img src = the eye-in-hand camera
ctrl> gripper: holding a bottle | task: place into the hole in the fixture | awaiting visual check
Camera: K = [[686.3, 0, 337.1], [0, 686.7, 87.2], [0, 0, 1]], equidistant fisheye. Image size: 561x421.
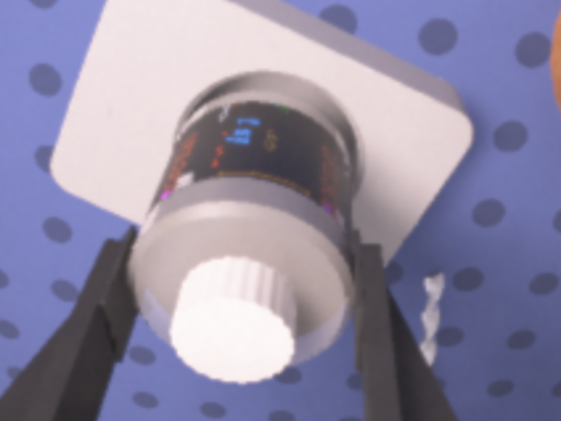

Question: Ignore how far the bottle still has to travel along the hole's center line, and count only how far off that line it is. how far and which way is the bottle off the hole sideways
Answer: 1.4 mm left
